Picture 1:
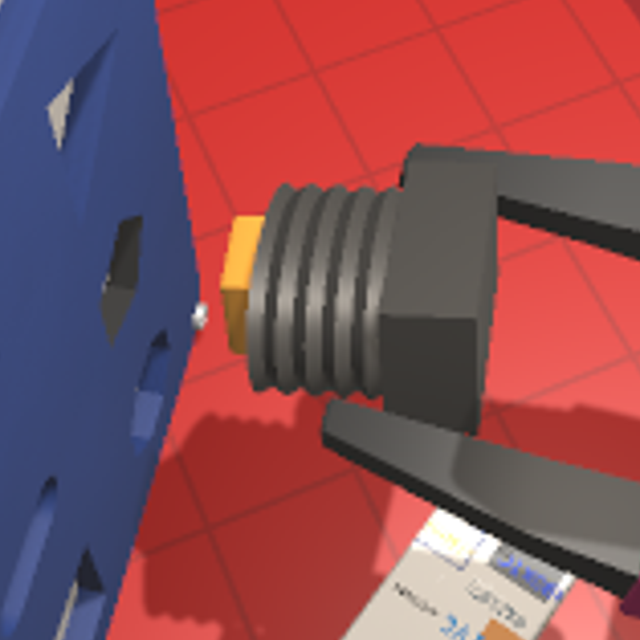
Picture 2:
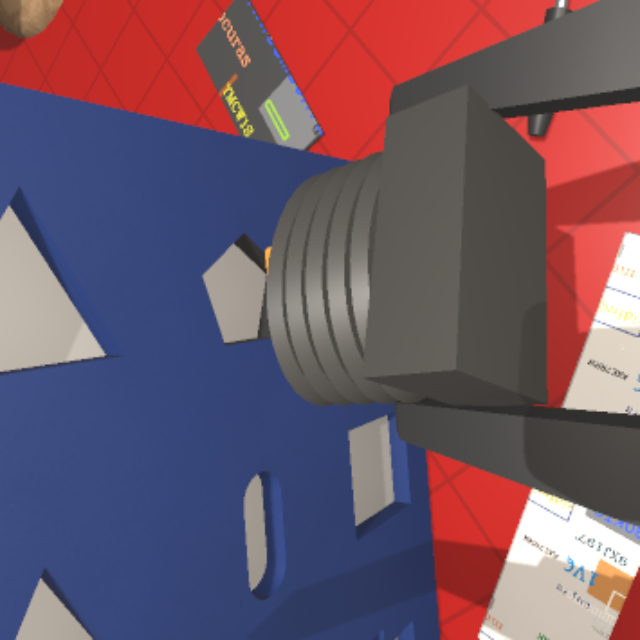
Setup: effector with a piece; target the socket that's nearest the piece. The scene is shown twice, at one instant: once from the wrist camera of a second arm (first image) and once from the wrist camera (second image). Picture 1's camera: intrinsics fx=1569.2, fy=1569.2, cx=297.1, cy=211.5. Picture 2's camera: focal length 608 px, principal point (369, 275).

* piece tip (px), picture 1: (236, 283)
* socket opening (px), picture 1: (122, 276)
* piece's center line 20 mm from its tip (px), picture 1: (346, 288)
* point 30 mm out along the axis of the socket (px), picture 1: (279, 306)
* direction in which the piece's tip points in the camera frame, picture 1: [-0.98, -0.04, 0.19]
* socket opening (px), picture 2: (248, 292)
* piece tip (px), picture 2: (307, 289)
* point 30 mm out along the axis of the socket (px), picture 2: (355, 284)
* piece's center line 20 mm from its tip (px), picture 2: (383, 273)
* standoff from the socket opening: 22.4 mm
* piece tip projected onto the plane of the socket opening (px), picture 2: (228, 295)
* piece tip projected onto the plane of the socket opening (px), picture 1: (118, 261)

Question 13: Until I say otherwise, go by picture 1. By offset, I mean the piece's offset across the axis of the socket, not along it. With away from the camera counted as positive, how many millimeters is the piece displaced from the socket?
-5.5 mm

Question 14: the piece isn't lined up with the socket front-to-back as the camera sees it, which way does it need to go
back, away from the camera

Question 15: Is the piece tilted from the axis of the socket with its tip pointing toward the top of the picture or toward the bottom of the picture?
down

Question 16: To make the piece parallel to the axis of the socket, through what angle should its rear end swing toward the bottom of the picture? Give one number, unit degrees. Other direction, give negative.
8

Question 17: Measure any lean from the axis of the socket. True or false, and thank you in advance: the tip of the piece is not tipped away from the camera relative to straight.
False

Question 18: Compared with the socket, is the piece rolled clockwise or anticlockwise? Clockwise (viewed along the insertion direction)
clockwise

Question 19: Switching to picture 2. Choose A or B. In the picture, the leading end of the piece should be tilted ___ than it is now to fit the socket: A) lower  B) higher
B

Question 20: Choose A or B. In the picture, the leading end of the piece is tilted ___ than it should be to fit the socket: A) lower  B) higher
A
